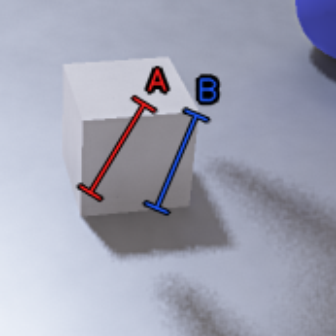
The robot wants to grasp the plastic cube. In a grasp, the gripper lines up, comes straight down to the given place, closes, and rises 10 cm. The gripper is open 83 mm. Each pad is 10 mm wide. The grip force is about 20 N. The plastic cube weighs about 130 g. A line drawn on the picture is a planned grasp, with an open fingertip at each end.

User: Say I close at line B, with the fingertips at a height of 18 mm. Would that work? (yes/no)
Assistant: no
